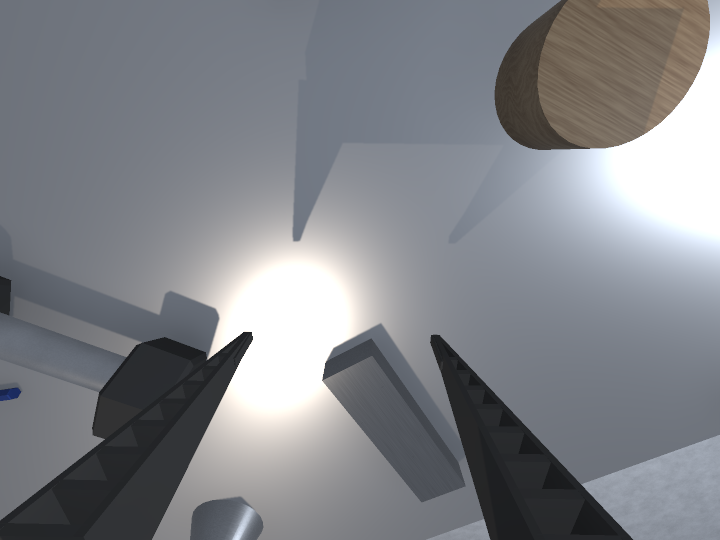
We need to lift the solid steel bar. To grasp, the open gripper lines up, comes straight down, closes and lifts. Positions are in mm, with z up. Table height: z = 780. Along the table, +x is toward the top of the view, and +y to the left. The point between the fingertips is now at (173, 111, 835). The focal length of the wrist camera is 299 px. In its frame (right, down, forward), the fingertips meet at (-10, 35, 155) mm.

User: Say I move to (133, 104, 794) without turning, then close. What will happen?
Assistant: It slips out as the fingers close.
